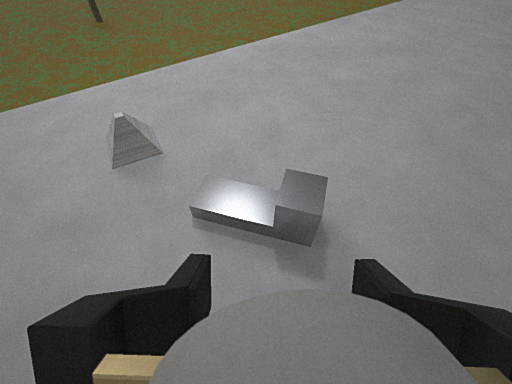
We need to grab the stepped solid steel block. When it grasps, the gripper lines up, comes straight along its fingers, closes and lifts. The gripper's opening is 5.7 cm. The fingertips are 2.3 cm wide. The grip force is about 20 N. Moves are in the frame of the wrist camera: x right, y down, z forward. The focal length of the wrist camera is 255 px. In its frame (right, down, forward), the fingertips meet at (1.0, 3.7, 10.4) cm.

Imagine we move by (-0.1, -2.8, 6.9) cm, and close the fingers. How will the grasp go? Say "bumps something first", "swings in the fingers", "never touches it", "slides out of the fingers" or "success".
bumps something first

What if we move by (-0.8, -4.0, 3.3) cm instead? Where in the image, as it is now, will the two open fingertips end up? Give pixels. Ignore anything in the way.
(207, 185) and (314, 188)
